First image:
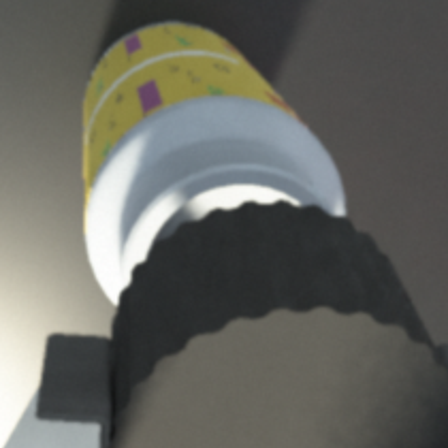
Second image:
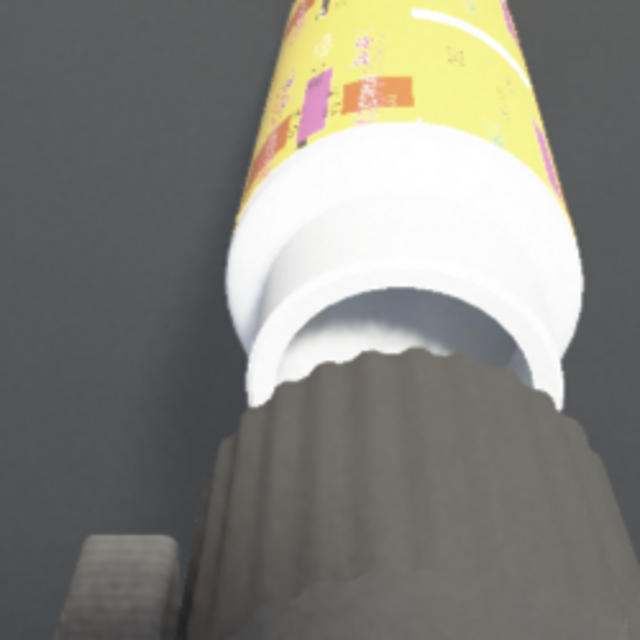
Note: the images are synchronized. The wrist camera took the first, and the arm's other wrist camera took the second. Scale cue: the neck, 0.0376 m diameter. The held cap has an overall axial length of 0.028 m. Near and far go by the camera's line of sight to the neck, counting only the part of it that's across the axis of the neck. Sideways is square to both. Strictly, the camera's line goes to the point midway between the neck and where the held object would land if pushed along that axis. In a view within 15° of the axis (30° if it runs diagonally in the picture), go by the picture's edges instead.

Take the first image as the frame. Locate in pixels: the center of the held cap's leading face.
(259, 331)
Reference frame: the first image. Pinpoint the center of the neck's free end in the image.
(236, 274)
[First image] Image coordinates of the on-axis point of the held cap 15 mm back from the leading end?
(273, 394)
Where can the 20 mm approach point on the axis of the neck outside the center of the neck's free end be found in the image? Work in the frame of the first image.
(259, 332)
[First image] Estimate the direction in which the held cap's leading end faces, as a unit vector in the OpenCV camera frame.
[0.02, -0.28, 0.96]
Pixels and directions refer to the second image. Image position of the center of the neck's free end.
(403, 396)
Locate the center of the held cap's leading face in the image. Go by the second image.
(405, 529)
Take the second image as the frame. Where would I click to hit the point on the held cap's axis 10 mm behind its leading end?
(411, 607)
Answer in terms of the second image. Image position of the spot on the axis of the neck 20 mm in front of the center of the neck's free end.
(405, 530)
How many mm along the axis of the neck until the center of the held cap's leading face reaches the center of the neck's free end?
20 mm
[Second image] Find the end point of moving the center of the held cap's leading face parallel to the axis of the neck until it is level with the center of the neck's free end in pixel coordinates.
(403, 396)
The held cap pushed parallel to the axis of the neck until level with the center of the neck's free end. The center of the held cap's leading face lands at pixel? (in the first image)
(236, 274)
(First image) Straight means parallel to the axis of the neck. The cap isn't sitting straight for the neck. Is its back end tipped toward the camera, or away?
Away
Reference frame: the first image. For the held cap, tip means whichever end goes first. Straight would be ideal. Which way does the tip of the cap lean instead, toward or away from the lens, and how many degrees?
Toward the lens, 3°
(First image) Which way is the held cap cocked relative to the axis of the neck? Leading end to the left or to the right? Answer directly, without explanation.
right
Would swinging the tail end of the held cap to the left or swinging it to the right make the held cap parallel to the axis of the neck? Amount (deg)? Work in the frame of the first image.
5° right
